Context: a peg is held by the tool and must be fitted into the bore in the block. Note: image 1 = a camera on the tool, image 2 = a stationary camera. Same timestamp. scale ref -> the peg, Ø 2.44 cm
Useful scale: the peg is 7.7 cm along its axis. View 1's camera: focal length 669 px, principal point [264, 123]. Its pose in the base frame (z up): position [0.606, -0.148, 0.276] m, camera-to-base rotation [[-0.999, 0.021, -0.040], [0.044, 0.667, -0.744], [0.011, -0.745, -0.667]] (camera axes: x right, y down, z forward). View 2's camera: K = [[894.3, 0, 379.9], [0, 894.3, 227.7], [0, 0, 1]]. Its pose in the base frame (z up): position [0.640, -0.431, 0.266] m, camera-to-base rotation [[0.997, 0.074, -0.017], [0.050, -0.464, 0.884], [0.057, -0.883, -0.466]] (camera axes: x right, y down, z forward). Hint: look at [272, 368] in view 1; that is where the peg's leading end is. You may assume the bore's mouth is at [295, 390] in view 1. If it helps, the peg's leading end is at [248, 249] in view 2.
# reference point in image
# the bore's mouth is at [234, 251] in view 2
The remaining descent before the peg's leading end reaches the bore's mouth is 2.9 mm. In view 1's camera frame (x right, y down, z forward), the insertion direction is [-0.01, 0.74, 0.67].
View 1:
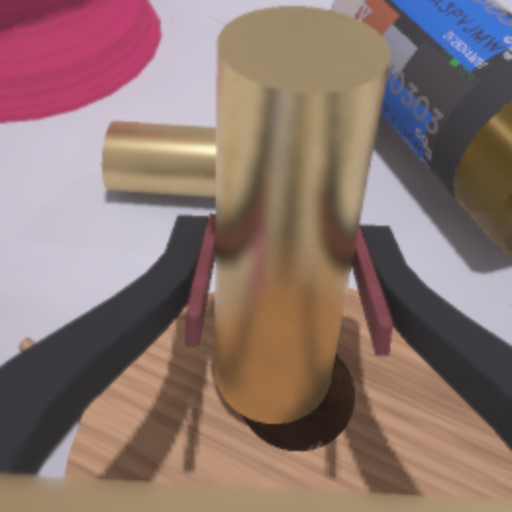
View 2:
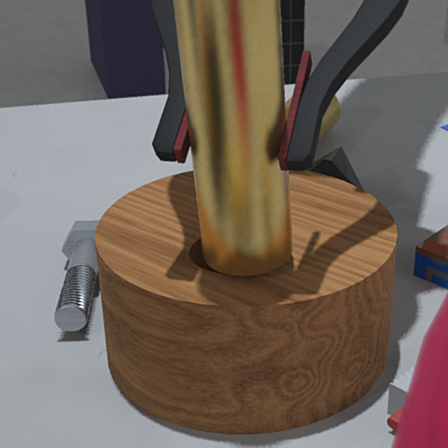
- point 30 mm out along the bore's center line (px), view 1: [302, 310]
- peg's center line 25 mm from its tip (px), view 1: [280, 289]
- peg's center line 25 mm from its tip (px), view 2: [241, 170]
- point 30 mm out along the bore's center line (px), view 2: [231, 152]
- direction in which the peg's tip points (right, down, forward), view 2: [-0.01, 0.84, 0.55]
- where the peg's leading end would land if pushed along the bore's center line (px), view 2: [248, 258]
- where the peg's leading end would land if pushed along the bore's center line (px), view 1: [272, 374]
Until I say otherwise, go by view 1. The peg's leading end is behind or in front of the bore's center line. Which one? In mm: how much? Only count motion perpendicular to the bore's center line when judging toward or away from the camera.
behind, 3.0 mm
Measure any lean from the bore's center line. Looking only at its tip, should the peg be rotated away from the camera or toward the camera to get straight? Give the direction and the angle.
Away from the camera, 6°
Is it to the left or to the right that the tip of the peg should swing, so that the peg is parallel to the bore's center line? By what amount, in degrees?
right, 2°
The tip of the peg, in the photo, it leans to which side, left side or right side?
left
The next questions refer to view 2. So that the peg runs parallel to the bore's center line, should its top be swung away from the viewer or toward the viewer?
away
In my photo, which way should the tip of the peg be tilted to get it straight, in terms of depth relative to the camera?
Toward the camera
